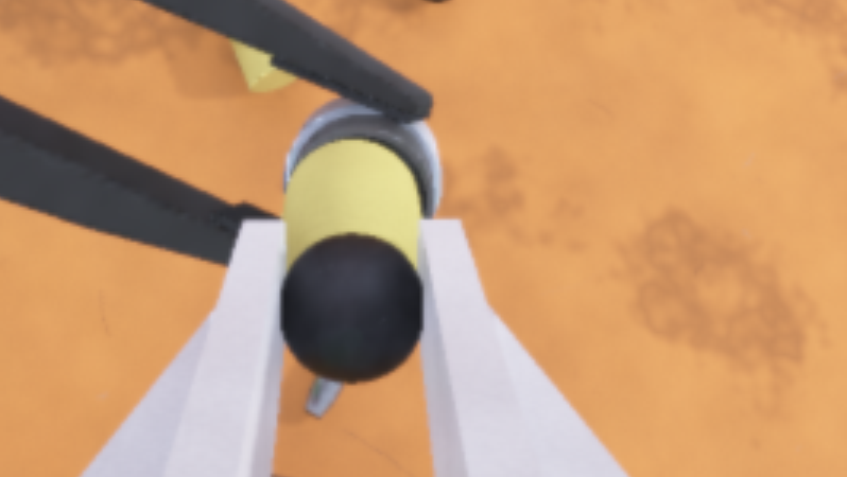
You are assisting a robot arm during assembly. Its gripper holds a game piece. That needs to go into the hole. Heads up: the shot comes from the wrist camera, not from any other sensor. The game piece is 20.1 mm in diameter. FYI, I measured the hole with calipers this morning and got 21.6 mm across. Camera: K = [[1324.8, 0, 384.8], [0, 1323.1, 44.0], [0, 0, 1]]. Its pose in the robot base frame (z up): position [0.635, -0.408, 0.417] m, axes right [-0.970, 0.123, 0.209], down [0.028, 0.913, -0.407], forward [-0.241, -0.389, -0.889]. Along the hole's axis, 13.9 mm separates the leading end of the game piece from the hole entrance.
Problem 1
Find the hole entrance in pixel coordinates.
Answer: (359, 201)
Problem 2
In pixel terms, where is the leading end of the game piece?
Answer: (351, 203)
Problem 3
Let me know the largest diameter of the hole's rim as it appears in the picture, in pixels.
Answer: 134 px
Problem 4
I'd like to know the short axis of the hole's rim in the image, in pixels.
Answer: 130 px
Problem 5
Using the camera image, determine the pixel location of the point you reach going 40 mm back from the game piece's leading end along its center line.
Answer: (352, 305)
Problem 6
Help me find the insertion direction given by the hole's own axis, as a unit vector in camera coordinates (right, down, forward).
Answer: [0.01, -0.10, 0.99]
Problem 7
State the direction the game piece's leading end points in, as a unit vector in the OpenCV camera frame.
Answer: [-0.03, -0.19, 0.98]
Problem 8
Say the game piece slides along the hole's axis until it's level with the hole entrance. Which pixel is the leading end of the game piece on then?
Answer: (354, 184)
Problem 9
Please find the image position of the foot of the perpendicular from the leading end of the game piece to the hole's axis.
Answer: (356, 221)
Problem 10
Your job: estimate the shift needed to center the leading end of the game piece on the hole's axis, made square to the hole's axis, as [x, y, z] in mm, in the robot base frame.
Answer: [-0.7, 2.6, -1.2]
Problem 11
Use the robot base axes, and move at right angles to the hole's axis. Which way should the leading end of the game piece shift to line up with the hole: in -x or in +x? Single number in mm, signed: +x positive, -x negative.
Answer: -1
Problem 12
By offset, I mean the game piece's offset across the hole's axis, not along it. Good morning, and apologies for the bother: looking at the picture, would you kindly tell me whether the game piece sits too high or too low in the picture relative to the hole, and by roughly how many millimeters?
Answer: Too high, by 3 mm
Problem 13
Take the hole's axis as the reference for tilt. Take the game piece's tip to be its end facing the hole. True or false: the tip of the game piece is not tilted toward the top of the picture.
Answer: False
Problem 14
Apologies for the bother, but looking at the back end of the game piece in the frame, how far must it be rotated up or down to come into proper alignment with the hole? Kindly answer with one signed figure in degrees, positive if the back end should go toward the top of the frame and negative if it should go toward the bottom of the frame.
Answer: +5.4°
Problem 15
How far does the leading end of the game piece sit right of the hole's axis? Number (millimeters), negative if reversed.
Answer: -1
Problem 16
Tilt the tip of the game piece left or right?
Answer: Right
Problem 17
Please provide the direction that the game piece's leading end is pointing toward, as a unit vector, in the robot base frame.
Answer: [-0.22, -0.56, -0.80]
